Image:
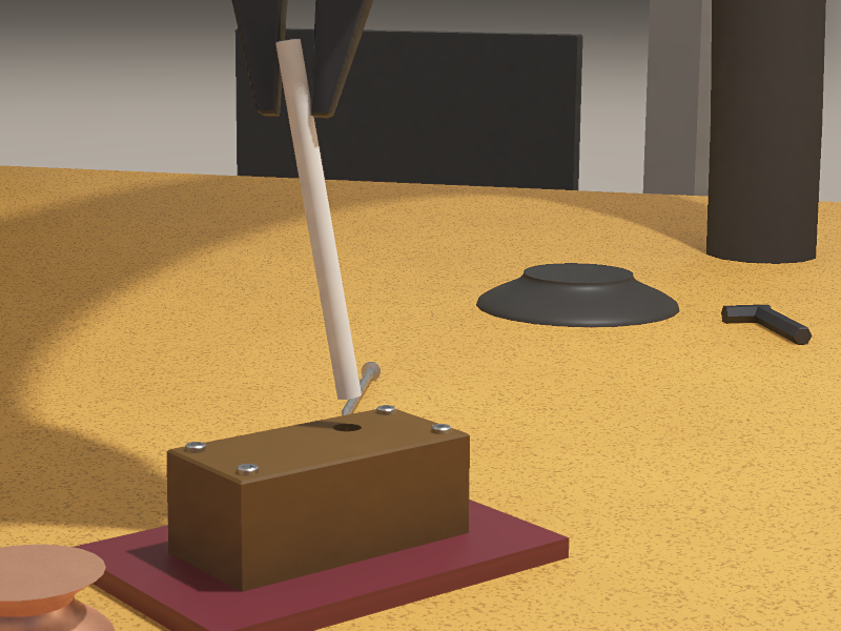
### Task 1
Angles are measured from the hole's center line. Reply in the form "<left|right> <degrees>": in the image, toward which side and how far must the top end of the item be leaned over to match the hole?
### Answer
right 10
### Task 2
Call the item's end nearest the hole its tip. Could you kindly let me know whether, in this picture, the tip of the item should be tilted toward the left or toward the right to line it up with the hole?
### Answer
The tip should be tilted toward the left.
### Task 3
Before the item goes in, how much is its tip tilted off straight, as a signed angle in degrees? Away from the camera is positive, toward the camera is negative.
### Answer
-5°
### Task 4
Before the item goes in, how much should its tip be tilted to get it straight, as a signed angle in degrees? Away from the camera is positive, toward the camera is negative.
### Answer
+5°
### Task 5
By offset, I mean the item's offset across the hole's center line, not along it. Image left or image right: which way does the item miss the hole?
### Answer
Image right
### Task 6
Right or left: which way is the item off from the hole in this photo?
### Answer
It's off to the right.
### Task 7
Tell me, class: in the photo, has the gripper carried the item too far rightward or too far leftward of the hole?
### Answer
It has carried it too far rightward.
